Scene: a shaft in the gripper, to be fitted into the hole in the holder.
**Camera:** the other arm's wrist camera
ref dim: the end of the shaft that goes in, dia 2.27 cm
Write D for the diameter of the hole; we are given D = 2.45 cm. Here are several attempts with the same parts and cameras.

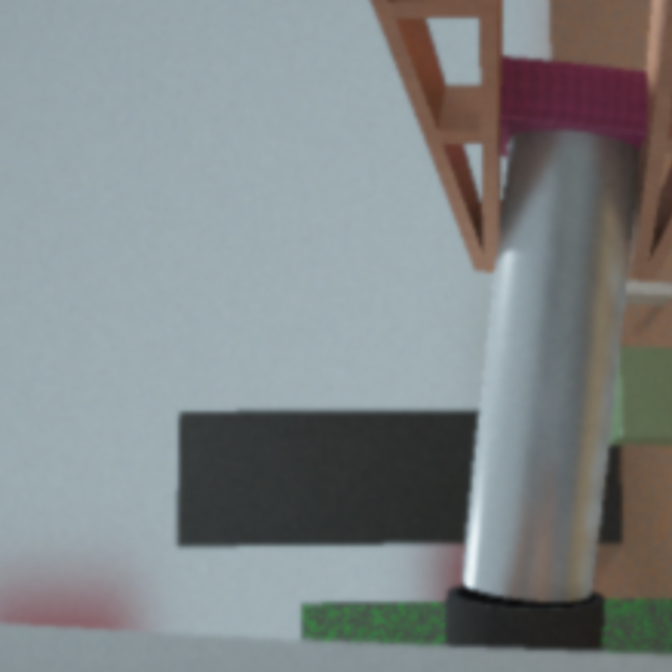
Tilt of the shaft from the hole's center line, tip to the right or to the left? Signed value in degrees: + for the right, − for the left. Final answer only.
-4.0
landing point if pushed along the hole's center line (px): [526, 591]
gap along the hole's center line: 1.0 mm

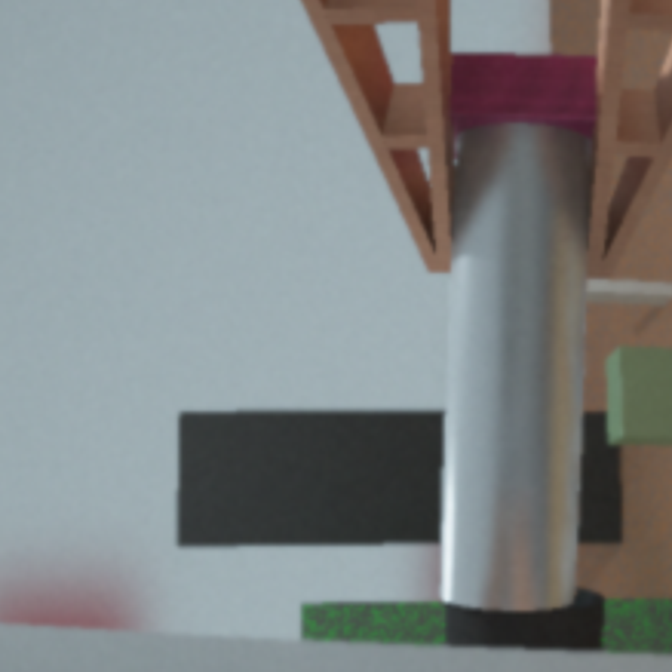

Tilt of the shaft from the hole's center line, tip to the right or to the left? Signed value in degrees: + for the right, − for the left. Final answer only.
0.0
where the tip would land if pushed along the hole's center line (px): [507, 597]
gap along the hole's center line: 0.2 mm

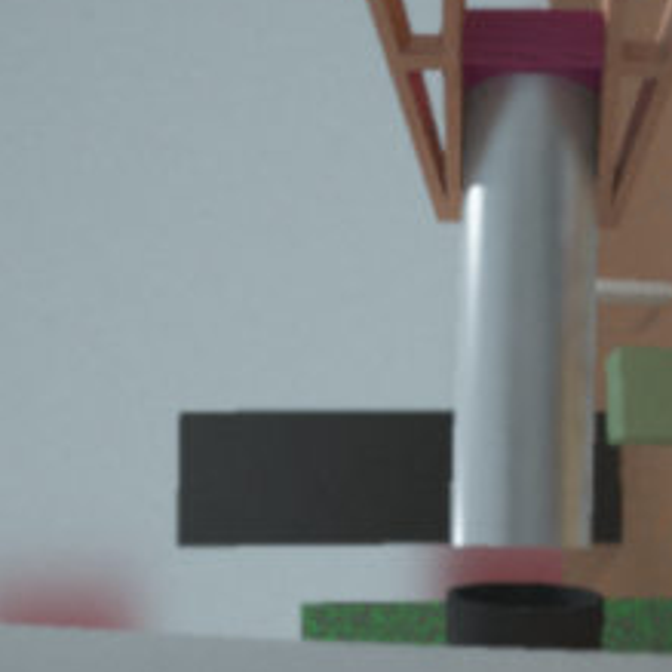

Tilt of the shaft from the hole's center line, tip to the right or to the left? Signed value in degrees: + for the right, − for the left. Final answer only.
0.7
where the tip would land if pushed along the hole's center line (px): [518, 603]
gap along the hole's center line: 9.7 mm

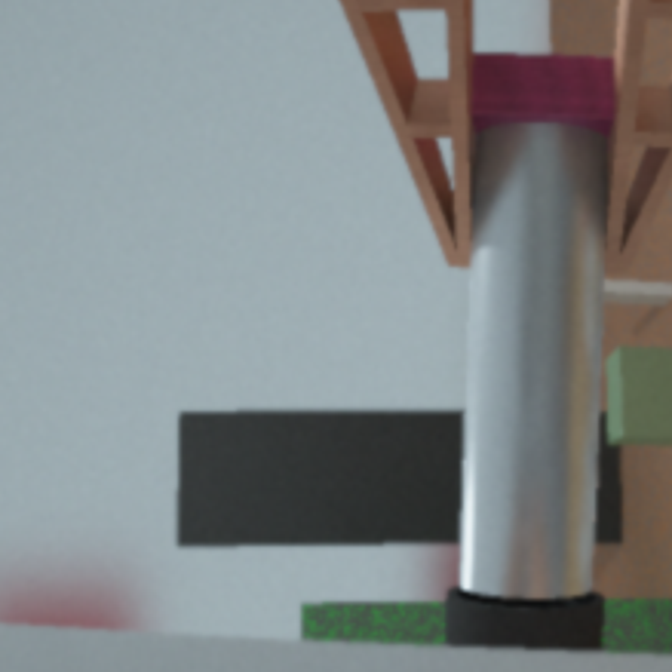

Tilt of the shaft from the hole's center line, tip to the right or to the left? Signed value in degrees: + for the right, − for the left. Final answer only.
0.0
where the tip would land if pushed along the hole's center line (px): [525, 594]
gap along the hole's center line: 1.6 mm

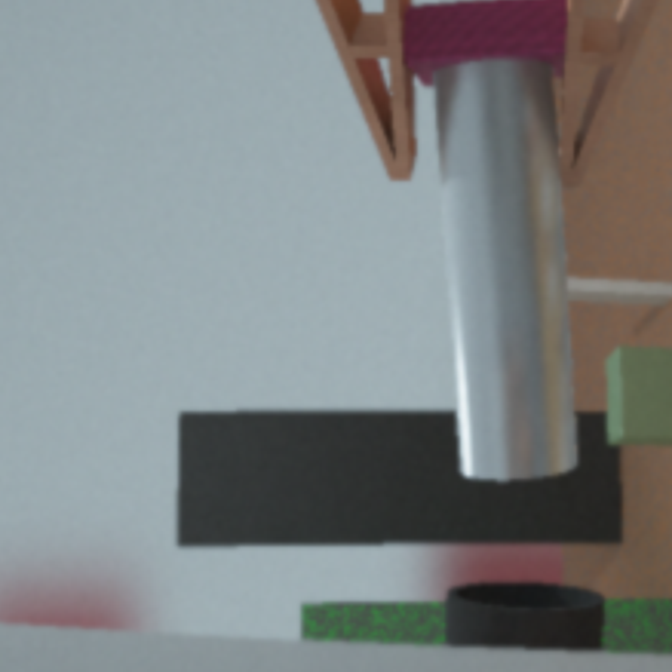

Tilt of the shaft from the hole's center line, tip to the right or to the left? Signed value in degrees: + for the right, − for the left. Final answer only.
5.6
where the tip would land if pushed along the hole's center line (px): [515, 569]
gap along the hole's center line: 20.8 mm

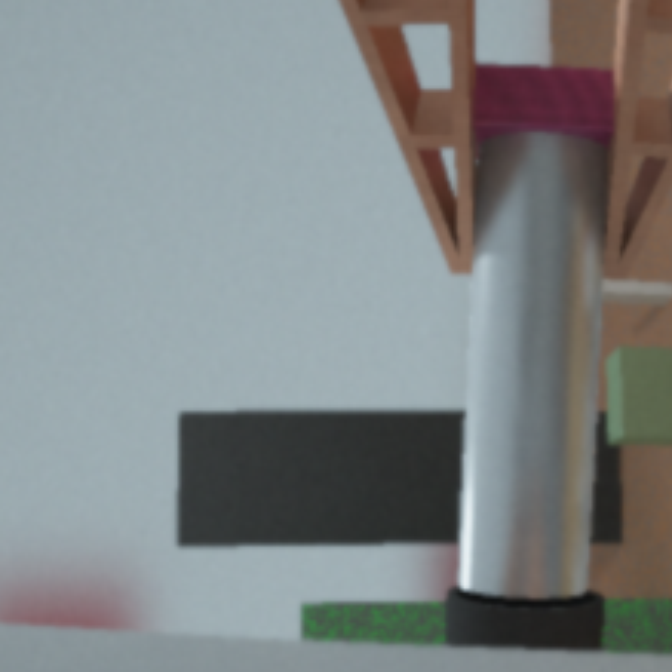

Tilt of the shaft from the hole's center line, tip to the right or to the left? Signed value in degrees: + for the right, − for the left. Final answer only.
-0.6
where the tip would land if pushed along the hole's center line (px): [522, 590]
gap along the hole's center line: 0.9 mm

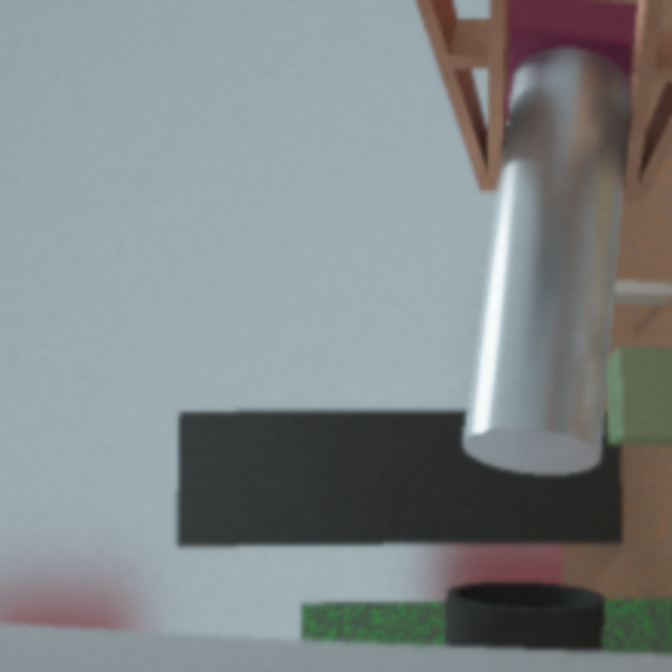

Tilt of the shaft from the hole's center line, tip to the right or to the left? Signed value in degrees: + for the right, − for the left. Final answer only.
-3.9
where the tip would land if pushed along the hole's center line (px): [525, 600]
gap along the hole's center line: 24.9 mm

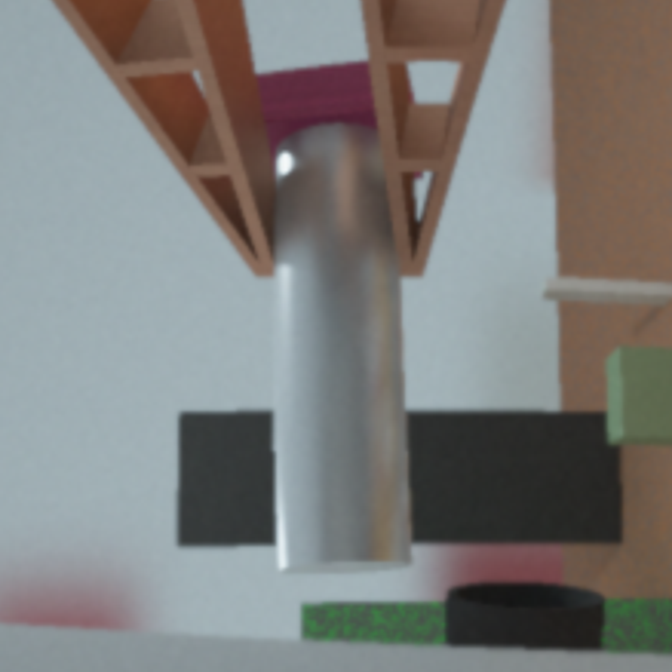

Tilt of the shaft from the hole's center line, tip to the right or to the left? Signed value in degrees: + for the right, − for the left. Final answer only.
4.2
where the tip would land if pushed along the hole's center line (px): [345, 593]
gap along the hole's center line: 4.5 mm
